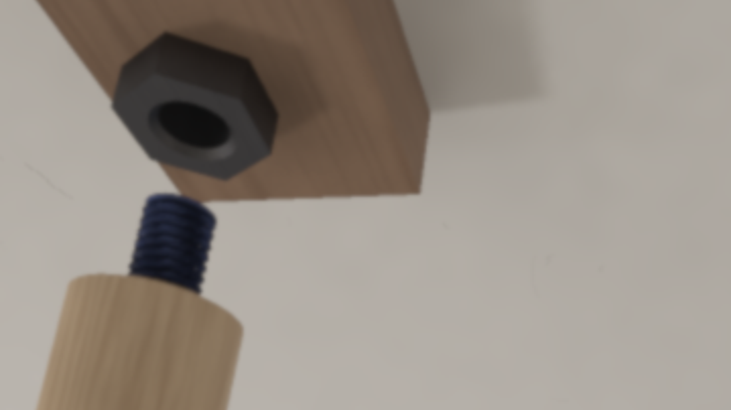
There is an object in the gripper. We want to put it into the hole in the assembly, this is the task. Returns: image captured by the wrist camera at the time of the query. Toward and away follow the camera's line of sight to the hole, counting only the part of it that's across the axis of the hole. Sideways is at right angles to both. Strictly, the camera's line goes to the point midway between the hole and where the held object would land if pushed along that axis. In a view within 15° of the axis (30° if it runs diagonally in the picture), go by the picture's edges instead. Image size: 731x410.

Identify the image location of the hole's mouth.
[192, 131]

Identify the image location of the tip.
[181, 210]

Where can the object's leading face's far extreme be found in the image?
[178, 224]

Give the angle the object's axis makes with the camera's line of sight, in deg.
65

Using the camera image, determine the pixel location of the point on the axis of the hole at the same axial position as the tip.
[168, 238]

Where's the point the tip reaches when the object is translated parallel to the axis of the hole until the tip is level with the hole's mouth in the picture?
[207, 98]

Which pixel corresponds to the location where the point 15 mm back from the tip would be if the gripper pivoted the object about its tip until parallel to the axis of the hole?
[160, 305]

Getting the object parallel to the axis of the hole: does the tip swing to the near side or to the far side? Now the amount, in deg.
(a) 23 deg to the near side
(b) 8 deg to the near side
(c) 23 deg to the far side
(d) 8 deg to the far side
d

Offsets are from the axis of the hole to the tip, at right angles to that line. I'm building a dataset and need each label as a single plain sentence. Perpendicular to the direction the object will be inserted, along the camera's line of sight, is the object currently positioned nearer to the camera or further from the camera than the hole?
It is positioned nearer to the camera.

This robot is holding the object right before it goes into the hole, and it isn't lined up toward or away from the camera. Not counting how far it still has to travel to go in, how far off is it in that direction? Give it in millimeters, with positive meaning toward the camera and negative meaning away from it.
+8.4 mm
